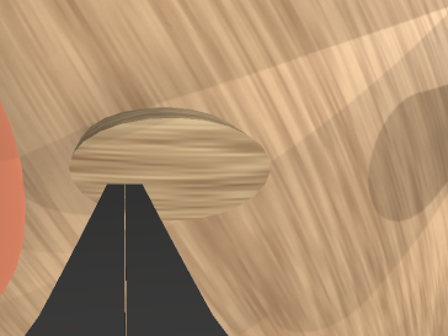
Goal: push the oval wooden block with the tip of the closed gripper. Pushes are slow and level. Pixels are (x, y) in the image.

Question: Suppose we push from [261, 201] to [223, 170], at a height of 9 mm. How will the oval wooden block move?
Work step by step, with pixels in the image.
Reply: In the image, it goes mostly left.
The center of mass is at [169, 161]. Projected to the push's height, it's at [167, 157].
The push's line passes above the center of mass.
Pushing left, above the center of mass, turns it counterclockwise.
Answer: It slides, and turns counterclockwise by about 5° (seen from above).
